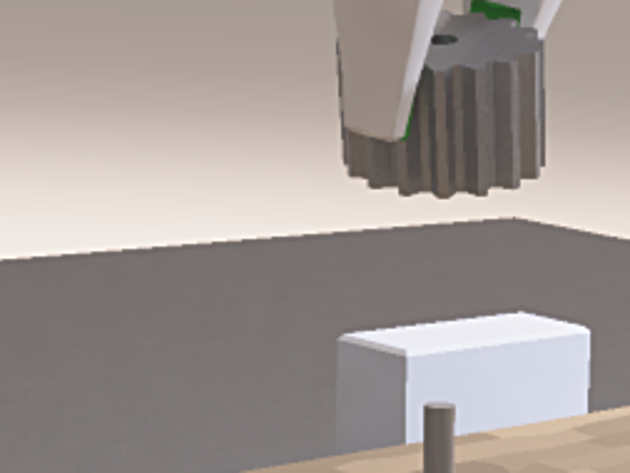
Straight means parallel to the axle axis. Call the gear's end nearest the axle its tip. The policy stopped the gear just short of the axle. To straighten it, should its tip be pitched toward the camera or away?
Its tip should be pitched toward the camera.

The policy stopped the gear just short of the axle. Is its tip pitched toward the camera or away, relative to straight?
Its tip is pitched away from the camera.

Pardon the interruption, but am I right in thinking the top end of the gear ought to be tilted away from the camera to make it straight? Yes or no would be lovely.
Yes

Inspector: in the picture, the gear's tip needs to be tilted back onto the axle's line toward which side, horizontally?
Left

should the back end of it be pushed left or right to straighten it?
right

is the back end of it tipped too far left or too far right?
left
